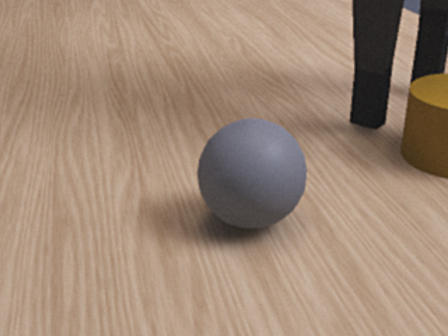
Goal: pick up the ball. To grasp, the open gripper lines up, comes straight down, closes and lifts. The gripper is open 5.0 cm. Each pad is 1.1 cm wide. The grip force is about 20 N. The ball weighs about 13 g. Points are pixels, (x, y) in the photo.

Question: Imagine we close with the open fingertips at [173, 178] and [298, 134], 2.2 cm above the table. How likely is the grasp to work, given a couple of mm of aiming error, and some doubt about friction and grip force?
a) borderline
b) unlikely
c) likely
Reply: a
